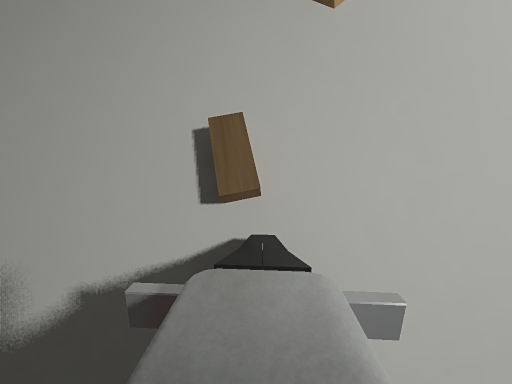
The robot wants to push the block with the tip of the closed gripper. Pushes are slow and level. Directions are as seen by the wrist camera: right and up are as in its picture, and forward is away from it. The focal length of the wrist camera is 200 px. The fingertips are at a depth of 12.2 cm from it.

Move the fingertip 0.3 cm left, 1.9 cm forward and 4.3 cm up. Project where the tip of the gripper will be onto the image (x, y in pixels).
[257, 178]

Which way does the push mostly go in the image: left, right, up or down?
up

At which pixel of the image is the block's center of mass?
[233, 155]

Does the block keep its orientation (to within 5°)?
No
